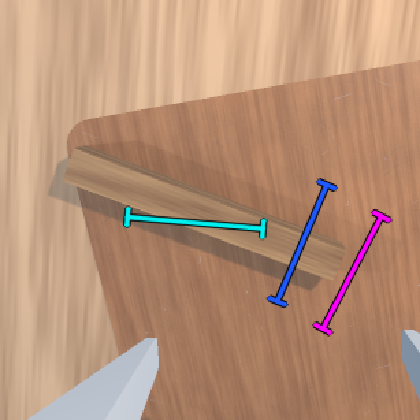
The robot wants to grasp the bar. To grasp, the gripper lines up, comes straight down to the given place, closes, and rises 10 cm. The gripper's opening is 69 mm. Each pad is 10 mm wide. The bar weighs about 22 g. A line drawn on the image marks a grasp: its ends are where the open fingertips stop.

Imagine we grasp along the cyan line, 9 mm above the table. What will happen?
A finger hits the bar on the way in.
